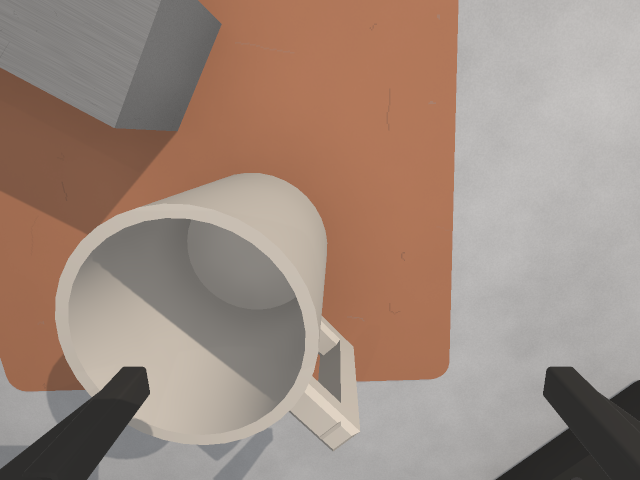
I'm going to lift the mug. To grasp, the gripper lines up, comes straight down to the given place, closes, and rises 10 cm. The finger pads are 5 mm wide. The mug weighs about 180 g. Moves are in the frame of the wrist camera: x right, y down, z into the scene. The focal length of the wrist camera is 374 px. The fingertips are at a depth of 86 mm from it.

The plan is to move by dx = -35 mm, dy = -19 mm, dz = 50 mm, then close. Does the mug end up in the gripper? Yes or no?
Yes

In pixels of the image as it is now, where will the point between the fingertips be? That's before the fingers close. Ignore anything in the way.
[238, 278]

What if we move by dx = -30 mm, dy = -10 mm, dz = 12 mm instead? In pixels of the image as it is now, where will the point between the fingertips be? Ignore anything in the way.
[224, 327]

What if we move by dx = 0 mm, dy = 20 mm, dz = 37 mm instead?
[334, 399]
